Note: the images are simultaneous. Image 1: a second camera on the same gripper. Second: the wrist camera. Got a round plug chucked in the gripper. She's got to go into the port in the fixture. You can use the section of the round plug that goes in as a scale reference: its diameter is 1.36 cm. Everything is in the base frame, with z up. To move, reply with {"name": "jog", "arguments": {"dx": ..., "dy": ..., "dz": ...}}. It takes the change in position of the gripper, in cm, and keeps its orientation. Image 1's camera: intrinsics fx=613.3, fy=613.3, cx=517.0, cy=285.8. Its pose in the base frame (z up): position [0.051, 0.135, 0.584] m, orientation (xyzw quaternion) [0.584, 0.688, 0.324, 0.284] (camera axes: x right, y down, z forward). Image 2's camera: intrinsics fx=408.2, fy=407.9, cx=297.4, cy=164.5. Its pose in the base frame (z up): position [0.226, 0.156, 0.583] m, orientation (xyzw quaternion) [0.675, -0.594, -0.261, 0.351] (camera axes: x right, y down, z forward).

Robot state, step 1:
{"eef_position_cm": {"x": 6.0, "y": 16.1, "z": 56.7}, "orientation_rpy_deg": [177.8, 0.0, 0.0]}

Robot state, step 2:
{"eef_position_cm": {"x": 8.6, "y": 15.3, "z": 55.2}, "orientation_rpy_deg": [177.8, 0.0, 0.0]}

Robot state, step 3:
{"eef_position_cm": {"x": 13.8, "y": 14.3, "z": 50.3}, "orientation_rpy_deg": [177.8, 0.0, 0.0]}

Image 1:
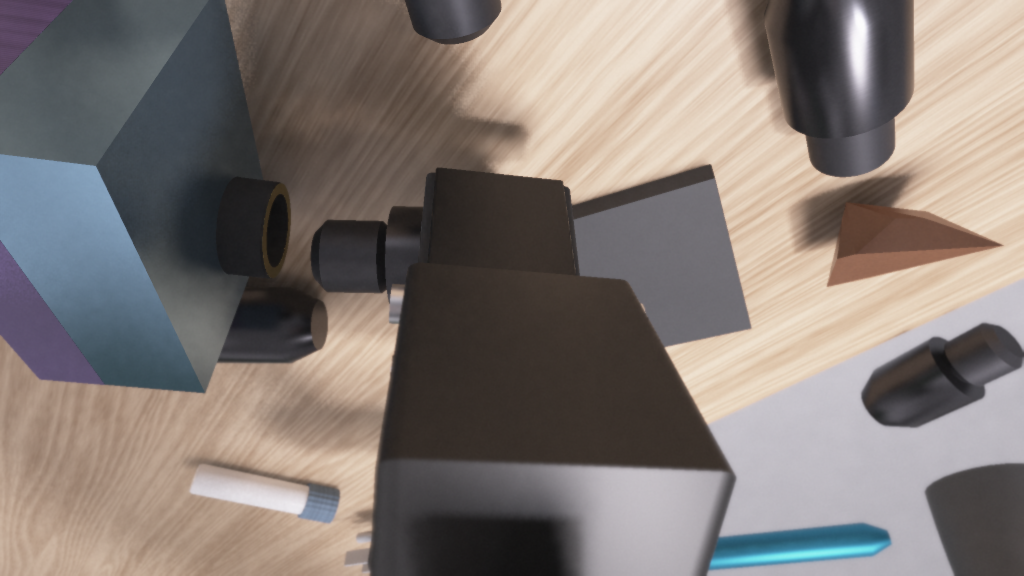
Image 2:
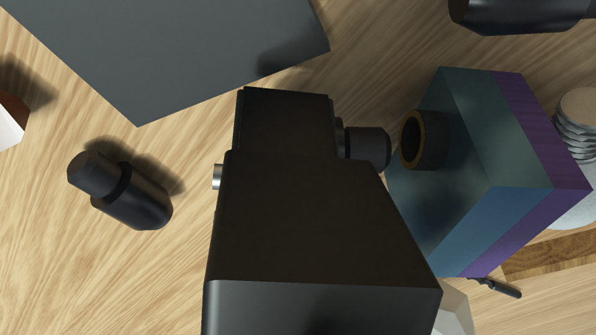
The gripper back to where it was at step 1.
{"name": "jog", "arguments": {"dx": -7.8, "dy": 1.8, "dz": 6.4}}
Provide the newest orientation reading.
[177.8, 0.0, 0.0]
